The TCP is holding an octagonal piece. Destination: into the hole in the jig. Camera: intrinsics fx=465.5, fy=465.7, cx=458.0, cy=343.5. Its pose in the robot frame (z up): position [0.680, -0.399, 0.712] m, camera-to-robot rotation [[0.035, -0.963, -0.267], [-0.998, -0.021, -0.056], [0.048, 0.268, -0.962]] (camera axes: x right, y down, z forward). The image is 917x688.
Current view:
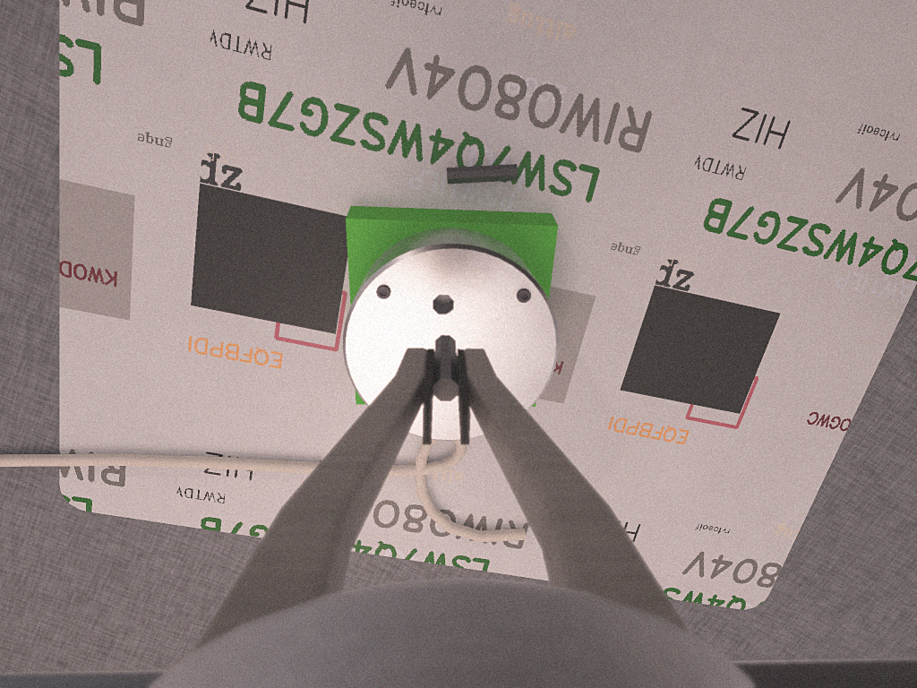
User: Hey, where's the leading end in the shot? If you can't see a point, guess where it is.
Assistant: (445, 344)
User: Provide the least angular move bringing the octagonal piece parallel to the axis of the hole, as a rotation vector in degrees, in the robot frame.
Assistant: [1, -1, 0]
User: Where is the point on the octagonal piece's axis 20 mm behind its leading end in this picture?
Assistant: (445, 369)
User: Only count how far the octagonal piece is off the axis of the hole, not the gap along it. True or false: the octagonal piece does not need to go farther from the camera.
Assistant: True
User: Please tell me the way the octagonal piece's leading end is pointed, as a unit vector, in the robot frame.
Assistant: [0.13, -0.01, -0.99]
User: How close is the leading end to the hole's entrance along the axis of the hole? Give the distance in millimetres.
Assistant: 35.4 mm
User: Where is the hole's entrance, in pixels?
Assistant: (443, 304)
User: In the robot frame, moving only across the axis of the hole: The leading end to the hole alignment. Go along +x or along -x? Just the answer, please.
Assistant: +x
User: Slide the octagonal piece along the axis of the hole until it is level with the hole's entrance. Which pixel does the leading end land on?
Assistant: (443, 310)
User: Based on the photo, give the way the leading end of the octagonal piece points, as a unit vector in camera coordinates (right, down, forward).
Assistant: [-0.03, -0.39, 0.92]
